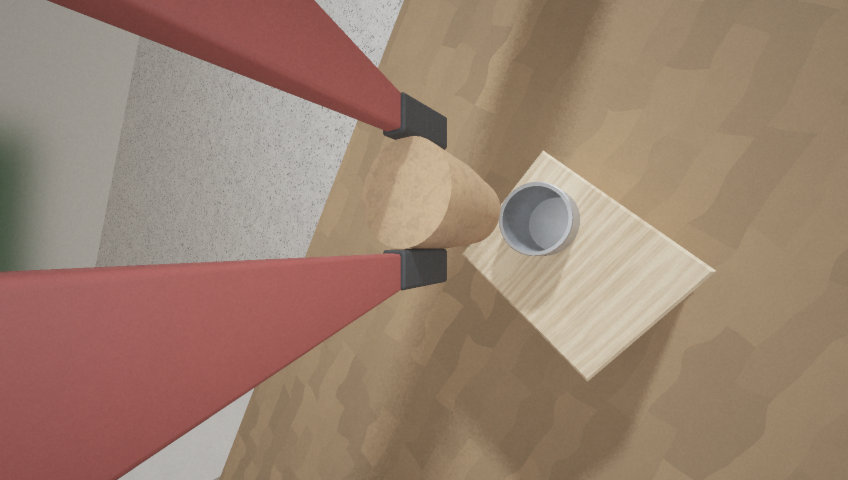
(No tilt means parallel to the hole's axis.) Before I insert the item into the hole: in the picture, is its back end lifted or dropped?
Lifted

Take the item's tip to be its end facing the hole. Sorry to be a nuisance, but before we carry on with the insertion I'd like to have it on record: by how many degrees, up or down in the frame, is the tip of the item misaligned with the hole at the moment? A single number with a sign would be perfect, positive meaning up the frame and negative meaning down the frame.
-2.4°

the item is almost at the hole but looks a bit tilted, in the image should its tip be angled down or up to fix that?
its tip should be angled up.

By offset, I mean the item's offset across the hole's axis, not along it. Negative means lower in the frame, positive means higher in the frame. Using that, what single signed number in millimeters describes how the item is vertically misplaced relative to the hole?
-3 mm

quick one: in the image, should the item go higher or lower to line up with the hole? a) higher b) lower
a

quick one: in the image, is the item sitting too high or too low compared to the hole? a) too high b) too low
b

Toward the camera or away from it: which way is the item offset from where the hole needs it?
Away

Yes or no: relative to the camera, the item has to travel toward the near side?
Yes
